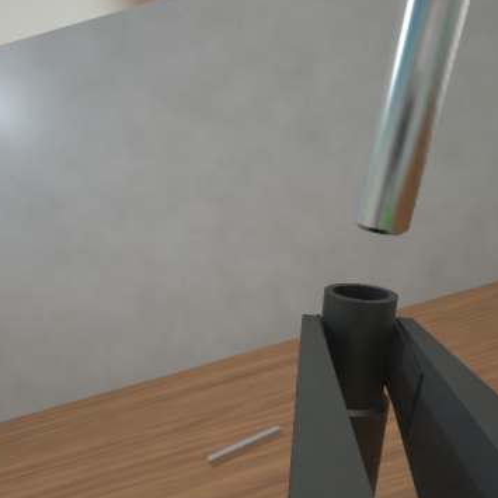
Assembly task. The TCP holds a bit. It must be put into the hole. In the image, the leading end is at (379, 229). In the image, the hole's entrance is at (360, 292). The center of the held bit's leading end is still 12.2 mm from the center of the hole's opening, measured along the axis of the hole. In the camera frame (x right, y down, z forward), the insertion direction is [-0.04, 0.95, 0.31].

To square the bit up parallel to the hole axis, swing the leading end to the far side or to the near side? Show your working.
Leading end at (379, 229)
30 mm back along its center line: (423, 48)
If it were straight, that would be at (403, 50)
The difference has a component of 2.8 px to the near side
At about 1.61 px/mm, that's 2.8 / 1.61 = 1.7 mm
Its rear end leans asin(1.7 / 30) = 3° that way, so its leading end points to the far side
Answer: near side

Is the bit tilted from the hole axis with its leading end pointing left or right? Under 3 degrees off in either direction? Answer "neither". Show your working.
Leading end at (379, 229)
30 mm back along its center line: (423, 48)
If it were straight, that would be at (403, 50)
The difference has a component of 19.5 px right
At about 6.4 px/mm, that's 19.5 / 6.4 = 3.0 mm
Its rear end leans asin(3.0 / 30) = 6° that way, so its leading end points left
Answer: left

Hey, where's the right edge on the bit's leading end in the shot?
(401, 233)

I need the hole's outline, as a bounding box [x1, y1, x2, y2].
[332, 285, 389, 300]

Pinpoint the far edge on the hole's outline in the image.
(361, 285)

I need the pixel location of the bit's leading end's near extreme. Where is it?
(379, 233)

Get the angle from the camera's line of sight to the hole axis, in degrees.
75

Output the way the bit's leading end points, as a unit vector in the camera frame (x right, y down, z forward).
[-0.12, 0.91, 0.39]

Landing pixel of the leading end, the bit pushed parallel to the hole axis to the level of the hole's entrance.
(371, 292)
